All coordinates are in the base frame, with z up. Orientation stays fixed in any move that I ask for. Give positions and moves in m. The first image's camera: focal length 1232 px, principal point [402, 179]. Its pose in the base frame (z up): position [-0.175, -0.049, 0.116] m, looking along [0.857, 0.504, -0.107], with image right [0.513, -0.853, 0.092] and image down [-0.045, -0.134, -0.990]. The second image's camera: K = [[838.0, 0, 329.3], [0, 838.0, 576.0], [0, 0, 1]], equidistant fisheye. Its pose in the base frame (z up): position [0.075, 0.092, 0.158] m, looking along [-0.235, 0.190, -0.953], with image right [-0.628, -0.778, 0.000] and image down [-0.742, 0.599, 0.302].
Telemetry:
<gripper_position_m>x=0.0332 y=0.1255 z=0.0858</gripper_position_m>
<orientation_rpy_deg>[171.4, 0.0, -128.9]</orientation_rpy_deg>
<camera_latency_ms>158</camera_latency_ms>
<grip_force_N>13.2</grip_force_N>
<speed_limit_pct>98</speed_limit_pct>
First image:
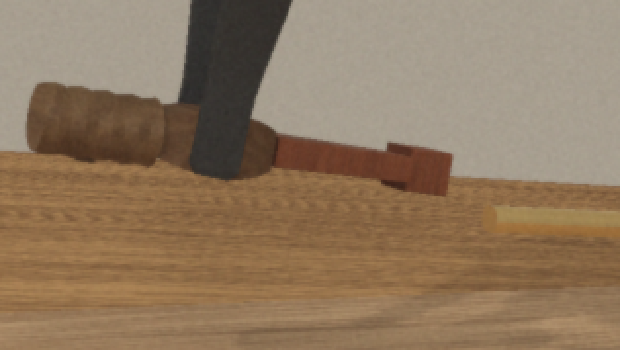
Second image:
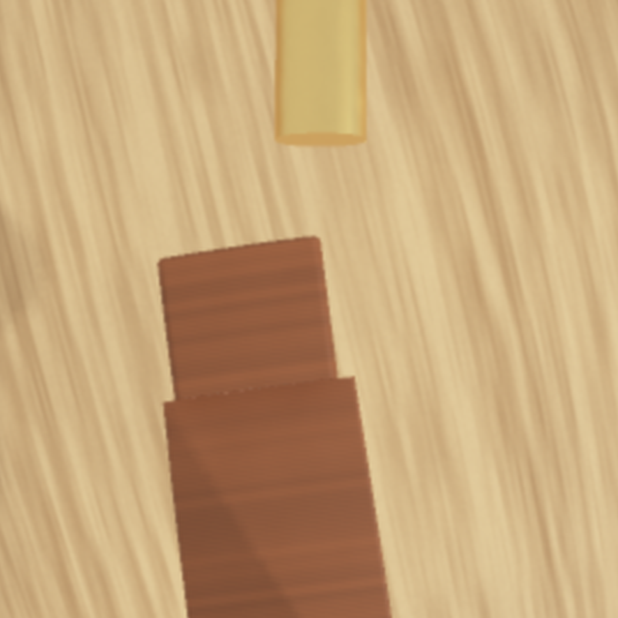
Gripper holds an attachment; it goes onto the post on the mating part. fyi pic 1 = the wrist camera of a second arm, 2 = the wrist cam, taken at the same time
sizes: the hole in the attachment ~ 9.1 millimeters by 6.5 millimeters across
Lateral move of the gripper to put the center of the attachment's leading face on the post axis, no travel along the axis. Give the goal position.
x=0.0293 y=0.1206 z=0.0757

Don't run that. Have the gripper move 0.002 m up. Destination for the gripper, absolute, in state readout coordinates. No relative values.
x=0.0332 y=0.1255 z=0.0878
